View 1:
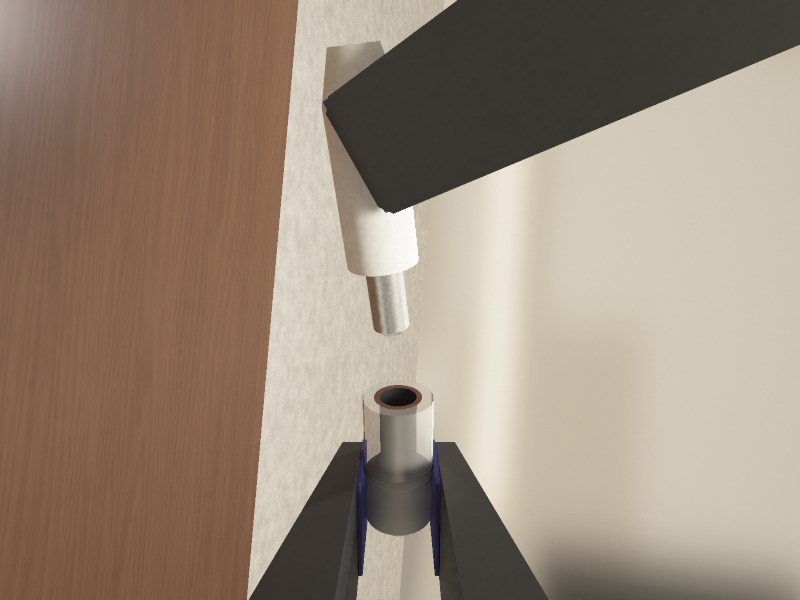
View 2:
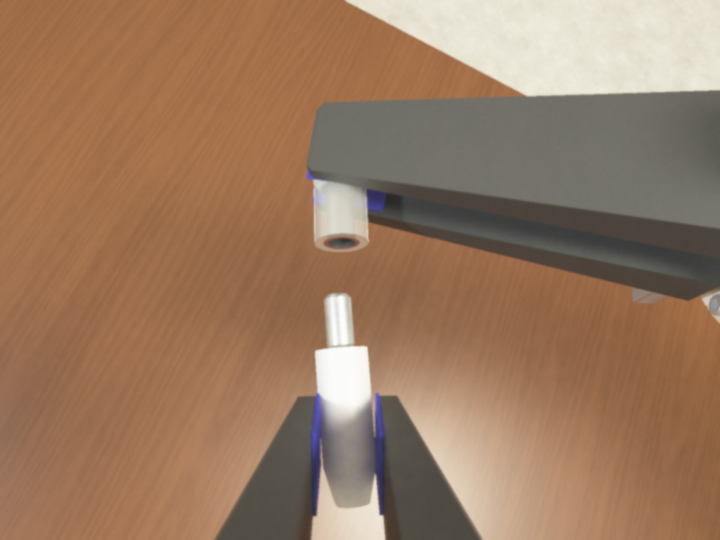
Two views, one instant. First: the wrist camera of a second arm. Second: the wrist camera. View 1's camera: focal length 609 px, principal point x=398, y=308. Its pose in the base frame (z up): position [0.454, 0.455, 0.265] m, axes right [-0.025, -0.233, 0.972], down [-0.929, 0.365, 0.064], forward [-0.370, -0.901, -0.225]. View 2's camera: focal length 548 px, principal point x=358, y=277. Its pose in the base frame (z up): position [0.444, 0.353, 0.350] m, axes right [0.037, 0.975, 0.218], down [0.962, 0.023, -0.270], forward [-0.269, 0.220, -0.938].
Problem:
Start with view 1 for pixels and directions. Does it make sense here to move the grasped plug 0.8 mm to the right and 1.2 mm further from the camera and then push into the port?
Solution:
No. That move goes the wrong way. Tilt the grasped plug's back end 6 deg to the right and 3 deg further from the camera, pivoting on its tip. Shift the grasped plug 0.8 mm to the right and 1.2 mm nearer to the camera. Then push it straight in.

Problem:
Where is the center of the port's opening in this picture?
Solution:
x=398, y=397

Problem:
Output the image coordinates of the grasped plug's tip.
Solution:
x=392, y=330

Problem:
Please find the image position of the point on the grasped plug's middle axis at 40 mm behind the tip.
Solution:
x=353, y=45

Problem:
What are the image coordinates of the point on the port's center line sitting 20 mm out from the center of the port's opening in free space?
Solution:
x=397, y=275

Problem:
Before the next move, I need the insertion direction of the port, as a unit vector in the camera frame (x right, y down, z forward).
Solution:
[0.01, 0.93, 0.37]

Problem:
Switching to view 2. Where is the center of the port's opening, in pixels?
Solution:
x=341, y=243

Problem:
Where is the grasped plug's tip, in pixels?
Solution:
x=337, y=294

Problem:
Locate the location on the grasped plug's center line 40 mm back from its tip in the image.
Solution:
x=352, y=502

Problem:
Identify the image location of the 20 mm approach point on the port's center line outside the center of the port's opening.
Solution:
x=344, y=338

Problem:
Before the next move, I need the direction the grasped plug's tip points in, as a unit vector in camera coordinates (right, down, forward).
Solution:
[-0.08, -0.98, 0.18]

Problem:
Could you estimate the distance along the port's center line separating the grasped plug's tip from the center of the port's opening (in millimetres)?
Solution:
10.8 mm

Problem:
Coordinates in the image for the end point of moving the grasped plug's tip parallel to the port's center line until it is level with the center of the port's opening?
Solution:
x=335, y=244

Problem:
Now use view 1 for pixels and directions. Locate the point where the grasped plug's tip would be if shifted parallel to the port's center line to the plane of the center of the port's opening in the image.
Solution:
x=392, y=393
